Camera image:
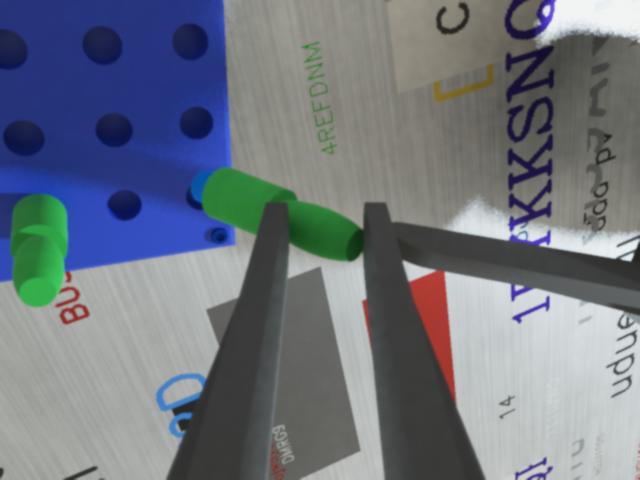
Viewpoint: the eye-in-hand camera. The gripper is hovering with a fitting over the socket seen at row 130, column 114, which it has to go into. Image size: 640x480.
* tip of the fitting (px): (202, 185)
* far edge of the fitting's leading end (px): (206, 197)
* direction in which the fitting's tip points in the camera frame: [-0.79, -0.31, 0.53]
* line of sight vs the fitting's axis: 46 degrees
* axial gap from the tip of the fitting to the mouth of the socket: 23 mm
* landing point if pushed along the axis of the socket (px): (186, 156)
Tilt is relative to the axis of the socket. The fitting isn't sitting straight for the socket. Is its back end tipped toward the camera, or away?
Away
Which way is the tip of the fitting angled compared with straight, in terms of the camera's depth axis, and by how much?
Toward the camera, 11°
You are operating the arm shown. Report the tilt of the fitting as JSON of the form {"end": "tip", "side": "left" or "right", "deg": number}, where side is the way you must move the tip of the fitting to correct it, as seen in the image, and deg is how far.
{"end": "tip", "side": "right", "deg": 29}
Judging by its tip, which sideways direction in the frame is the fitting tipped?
Left
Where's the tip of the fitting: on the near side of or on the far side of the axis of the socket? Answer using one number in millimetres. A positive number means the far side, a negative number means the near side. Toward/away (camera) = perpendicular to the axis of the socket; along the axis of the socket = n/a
+15
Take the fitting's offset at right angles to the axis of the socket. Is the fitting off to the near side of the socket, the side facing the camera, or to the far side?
far
